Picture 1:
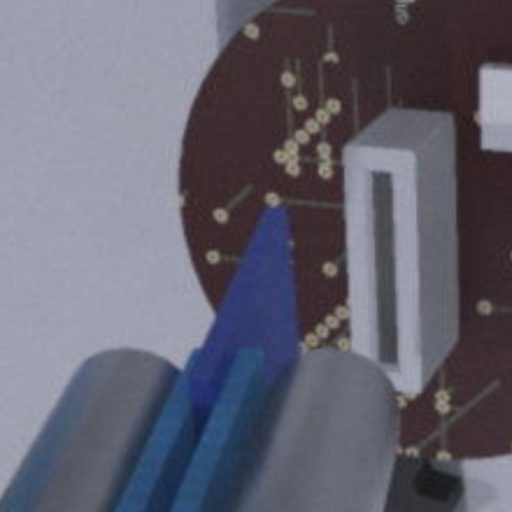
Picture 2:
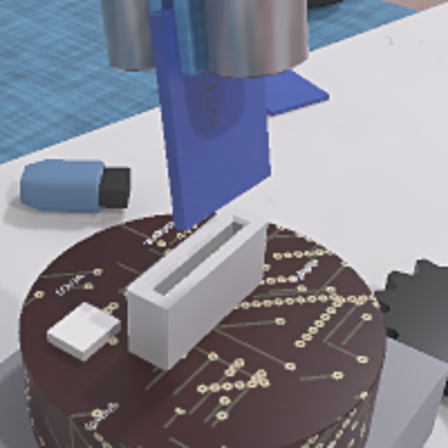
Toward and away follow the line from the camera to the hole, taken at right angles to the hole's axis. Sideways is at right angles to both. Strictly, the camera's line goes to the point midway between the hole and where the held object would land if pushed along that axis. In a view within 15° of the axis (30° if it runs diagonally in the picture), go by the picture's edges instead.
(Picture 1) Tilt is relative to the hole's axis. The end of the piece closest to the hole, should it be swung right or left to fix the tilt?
It should be swung right.
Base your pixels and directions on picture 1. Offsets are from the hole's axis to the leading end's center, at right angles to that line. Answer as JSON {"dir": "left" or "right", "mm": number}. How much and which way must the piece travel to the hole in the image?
{"dir": "right", "mm": 5.4}
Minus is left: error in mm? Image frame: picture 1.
-5.4 mm
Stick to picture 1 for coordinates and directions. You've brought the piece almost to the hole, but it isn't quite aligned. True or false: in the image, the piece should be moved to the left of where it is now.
False
